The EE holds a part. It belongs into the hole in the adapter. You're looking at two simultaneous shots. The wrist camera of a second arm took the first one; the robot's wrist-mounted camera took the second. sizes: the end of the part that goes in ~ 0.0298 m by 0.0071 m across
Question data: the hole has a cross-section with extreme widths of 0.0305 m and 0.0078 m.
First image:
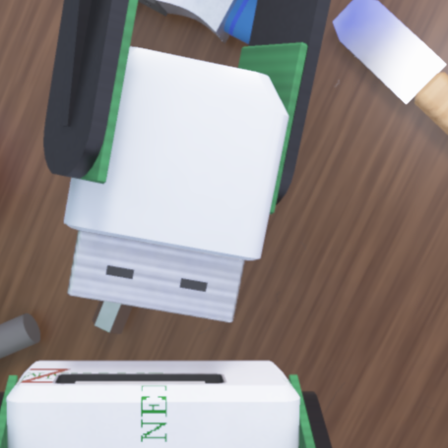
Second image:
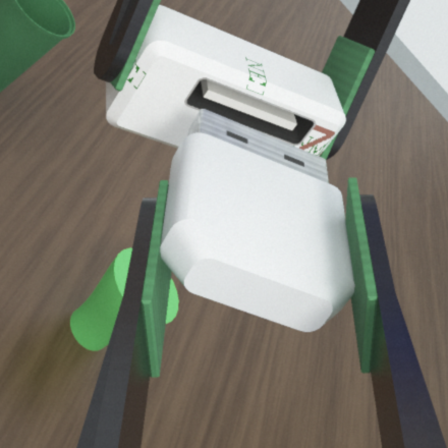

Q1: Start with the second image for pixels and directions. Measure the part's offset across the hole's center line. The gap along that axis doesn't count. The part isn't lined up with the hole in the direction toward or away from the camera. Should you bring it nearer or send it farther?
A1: Farther
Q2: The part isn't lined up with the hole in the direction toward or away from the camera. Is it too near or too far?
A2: Too near
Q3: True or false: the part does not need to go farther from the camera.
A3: False
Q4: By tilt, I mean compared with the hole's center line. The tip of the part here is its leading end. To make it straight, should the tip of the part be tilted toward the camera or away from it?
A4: The tip should be tilted 7° toward the camera.
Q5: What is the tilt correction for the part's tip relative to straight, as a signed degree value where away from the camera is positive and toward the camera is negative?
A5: -7°
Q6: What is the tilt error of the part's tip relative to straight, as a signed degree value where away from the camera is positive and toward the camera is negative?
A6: +7°
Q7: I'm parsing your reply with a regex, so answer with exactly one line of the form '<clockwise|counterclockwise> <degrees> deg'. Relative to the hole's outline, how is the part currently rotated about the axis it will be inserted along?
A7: counterclockwise 4 deg
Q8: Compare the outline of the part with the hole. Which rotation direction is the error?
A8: Counterclockwise
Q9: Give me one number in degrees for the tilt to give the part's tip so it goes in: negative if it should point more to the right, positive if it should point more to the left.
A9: +7°
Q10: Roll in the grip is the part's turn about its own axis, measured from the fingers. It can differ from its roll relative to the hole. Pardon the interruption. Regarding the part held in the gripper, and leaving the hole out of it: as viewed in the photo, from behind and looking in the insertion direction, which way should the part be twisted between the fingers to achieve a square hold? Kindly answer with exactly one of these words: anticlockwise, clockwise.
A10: anticlockwise
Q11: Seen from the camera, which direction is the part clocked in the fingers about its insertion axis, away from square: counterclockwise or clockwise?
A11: clockwise
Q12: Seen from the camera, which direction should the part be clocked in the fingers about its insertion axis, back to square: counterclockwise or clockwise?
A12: counterclockwise
